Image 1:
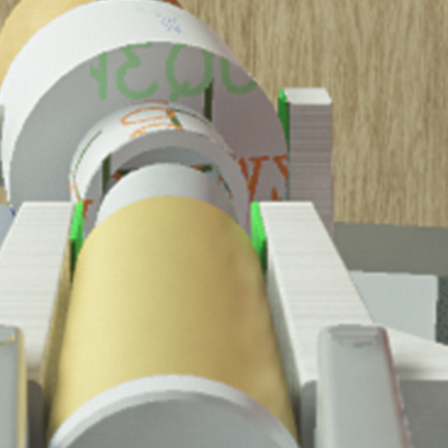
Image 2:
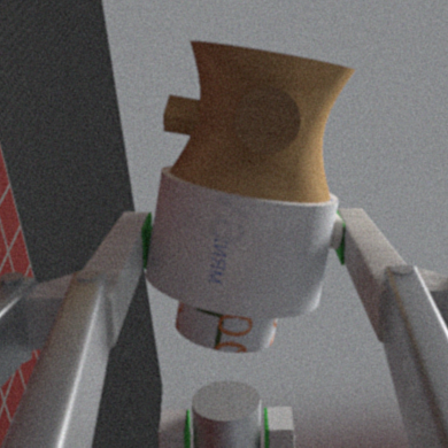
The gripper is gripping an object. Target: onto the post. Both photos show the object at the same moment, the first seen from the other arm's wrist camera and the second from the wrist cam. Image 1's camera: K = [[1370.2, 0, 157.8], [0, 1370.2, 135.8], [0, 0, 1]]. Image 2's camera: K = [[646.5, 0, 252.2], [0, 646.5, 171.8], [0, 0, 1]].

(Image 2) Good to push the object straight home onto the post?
No. Tilt the object's rear end 10.7° left and 5.7° toward the camera, pivoting on its leading end. Shift the object 4 mm away from the camera. Then slide it straight on.

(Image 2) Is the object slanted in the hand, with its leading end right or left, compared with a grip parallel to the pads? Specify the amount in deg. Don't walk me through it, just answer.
left, 10.6°
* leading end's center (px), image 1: [166, 210]
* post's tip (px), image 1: [167, 232]
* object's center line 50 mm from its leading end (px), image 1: [116, 106]
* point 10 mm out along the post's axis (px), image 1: [166, 210]
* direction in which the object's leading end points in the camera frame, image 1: [0.18, 0.34, -0.92]
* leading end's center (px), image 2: [224, 331]
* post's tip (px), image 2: [226, 399]
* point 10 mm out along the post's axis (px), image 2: [225, 368]
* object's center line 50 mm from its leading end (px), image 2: [255, 150]
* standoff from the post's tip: 24 mm
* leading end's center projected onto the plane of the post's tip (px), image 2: [225, 408]
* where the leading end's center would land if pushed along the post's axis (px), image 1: [167, 262]
